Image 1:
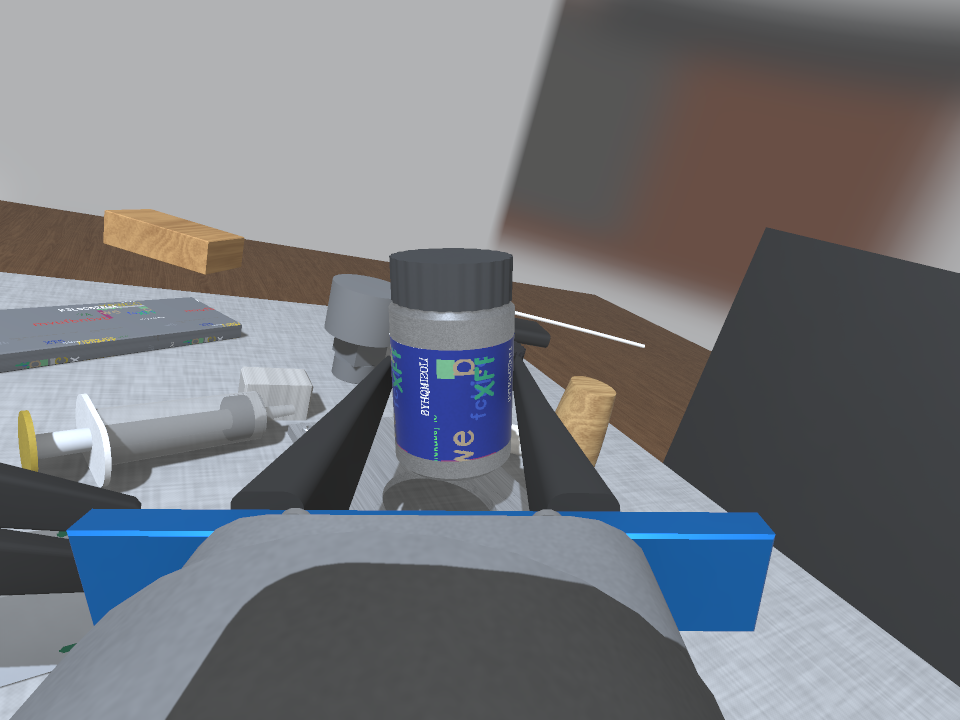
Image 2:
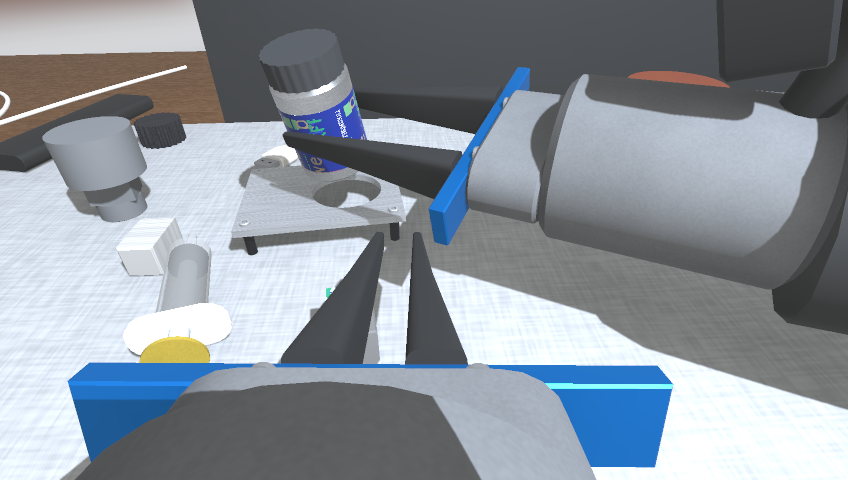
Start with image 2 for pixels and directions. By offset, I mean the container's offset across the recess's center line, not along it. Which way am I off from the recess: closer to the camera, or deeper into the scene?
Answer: Deeper into the scene.
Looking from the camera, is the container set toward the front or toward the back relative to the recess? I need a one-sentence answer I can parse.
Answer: It is set toward the back.
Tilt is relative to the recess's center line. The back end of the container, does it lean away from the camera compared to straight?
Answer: No
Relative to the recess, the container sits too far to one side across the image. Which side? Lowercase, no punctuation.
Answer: left
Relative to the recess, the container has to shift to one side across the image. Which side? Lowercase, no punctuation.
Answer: right
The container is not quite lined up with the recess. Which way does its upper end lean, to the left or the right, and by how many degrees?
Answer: To the left, 10°
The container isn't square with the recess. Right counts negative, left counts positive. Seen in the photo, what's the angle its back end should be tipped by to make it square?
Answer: -10°
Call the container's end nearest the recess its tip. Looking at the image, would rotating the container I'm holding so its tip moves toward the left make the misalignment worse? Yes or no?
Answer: No
